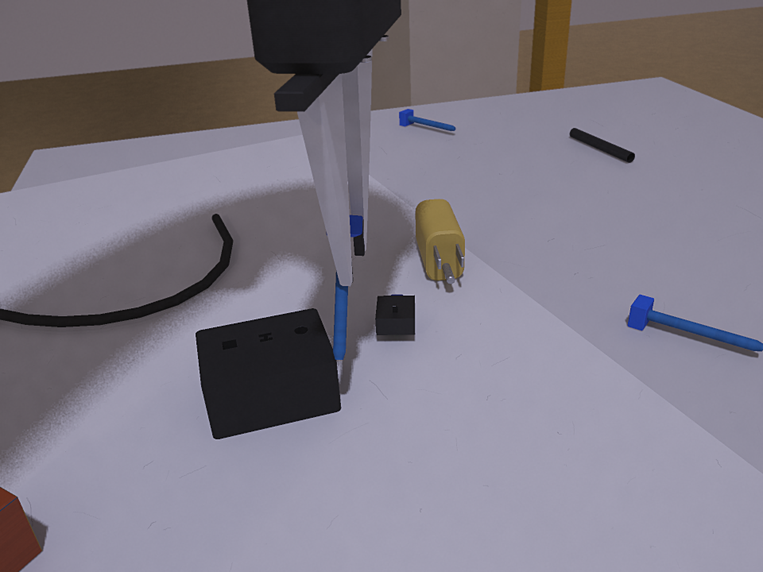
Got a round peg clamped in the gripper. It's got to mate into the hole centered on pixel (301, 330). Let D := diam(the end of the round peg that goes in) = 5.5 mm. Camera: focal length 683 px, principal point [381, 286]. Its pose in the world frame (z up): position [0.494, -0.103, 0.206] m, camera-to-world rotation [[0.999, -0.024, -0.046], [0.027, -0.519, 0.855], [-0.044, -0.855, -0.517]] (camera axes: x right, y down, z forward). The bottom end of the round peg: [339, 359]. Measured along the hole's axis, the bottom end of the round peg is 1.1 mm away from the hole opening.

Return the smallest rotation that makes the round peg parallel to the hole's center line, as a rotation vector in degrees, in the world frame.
[33, -4, 0]
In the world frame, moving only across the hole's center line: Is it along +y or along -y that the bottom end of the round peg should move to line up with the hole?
+y
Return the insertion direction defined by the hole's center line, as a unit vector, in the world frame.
[0.00, 0.00, -1.00]
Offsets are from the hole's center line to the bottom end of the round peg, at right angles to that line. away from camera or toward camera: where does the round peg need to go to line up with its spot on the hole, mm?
away from camera, 27 mm
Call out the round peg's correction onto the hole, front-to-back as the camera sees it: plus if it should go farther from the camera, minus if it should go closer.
+27 mm
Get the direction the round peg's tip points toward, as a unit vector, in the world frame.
[-0.06, -0.55, -0.84]
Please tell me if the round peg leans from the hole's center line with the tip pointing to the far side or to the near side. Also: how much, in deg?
Near side, 32 deg
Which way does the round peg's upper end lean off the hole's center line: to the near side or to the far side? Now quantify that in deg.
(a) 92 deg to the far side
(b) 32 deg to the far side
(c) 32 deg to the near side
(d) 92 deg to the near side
b
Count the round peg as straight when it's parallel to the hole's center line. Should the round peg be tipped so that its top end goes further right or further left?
left
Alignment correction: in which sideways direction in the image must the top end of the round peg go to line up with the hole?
Left
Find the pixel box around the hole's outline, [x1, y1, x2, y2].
[294, 326, 307, 333]
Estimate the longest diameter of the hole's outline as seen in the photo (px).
13 px
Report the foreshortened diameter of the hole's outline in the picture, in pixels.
7 px
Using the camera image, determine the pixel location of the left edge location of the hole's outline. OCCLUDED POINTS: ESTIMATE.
[294, 330]
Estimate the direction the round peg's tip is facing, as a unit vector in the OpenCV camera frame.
[-0.04, 1.00, -0.03]
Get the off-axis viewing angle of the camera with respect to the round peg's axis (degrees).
86 deg
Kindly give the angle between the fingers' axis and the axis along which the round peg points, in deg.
33 deg
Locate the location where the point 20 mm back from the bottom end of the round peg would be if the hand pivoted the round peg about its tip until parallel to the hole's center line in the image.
[335, 320]
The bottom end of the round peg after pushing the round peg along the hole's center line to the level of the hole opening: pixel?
[339, 361]
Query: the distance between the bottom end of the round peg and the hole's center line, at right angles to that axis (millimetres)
31 mm
